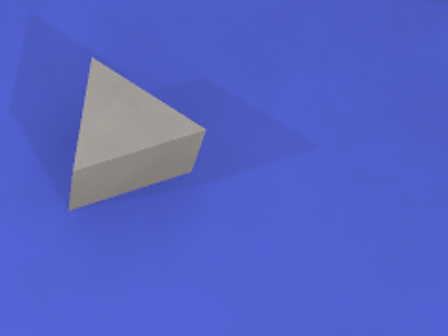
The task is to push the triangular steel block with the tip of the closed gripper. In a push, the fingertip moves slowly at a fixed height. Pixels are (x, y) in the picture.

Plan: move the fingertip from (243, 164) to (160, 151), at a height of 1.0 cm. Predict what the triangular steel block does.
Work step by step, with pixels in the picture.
In the picture, it goes mostly left.
The center of mass is at (119, 139). Projected to the push's height, it's at (118, 145).
The push's line passes through the center of mass.
Pushing left, through the center of mass, slides it with almost no turn.
Answer: It slides along with almost no turn.
